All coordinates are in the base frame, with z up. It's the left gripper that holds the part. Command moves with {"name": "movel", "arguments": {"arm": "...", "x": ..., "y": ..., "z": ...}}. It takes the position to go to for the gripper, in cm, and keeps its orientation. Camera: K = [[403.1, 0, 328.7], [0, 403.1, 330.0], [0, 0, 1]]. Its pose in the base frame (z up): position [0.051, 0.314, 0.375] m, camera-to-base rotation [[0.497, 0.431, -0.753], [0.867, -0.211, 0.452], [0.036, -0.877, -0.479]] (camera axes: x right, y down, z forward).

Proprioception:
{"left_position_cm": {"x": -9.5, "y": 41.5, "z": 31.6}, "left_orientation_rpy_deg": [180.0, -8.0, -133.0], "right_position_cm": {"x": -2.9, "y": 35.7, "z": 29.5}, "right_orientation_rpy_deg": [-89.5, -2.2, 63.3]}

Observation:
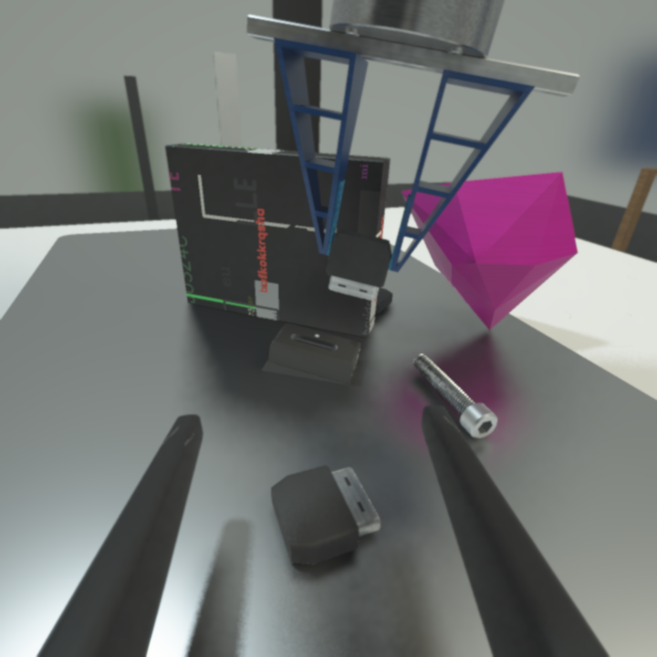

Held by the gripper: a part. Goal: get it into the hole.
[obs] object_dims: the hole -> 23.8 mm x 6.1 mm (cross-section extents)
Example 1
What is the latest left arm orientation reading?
[180.0, -8.0, -133.0]
